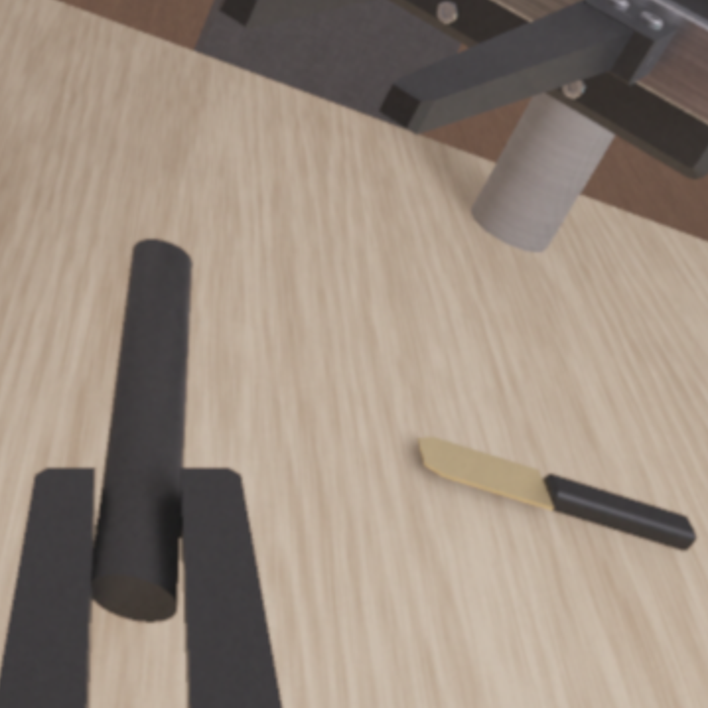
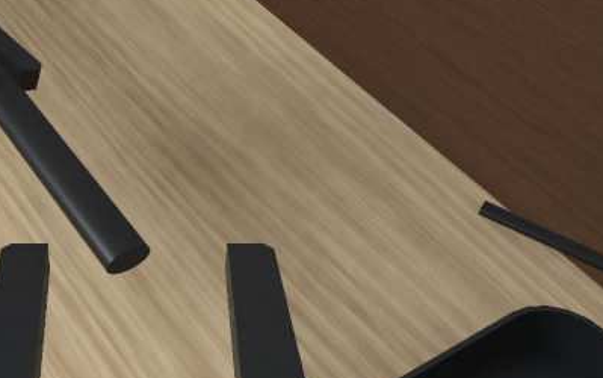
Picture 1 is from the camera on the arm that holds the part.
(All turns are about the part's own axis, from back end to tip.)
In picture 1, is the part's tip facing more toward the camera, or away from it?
away
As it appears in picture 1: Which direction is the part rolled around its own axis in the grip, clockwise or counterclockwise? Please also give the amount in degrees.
clockwise, 20.1°
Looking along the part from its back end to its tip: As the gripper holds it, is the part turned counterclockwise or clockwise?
clockwise
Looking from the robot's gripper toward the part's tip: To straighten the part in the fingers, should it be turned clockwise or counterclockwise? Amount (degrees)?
counterclockwise, 20.1°
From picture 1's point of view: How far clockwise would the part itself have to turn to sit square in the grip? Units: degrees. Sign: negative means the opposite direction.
-20.1
